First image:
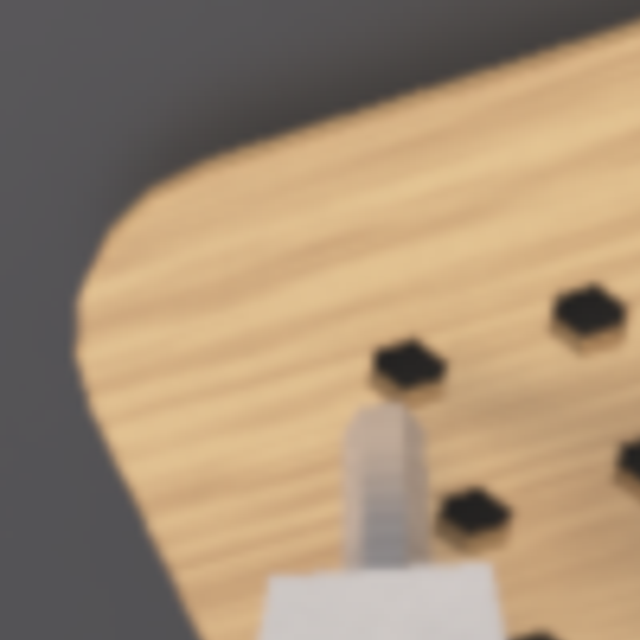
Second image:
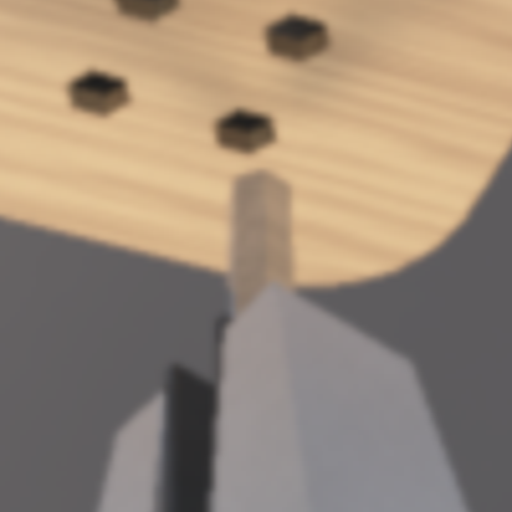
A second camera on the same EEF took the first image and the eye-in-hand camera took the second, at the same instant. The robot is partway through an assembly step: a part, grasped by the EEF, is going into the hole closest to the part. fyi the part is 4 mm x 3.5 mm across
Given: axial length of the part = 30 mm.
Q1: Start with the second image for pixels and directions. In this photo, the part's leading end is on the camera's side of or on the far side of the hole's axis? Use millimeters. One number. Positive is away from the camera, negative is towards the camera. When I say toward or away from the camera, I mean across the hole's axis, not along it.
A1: 0
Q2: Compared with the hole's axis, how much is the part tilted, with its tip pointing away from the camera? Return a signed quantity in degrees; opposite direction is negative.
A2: 9.4
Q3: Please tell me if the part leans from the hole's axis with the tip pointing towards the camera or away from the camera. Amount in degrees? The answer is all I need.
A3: 9.4° away
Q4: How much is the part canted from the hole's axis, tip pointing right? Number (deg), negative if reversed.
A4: -1.3
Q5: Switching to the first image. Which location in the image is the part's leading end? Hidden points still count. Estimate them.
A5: (383,429)
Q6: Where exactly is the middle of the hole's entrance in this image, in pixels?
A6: (408,374)
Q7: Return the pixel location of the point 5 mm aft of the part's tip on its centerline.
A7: (385,500)
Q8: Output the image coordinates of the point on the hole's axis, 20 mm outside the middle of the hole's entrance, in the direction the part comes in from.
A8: (376,621)
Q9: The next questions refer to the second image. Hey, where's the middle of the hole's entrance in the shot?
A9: (244,131)
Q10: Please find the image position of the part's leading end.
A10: (259,190)
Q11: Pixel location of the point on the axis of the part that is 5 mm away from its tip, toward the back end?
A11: (260,247)
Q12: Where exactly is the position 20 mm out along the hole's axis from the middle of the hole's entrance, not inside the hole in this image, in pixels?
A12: (241,409)
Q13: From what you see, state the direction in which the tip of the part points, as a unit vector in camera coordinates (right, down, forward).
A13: [0.00, -0.46, 0.89]
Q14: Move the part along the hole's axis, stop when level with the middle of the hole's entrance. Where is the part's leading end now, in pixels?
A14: (259,135)
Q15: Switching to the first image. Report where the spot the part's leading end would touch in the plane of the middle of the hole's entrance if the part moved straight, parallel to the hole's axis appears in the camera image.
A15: (390,380)
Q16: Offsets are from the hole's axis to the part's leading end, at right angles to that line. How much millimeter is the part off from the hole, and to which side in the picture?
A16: 1 mm to the left
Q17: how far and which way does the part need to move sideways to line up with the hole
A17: 1 mm right
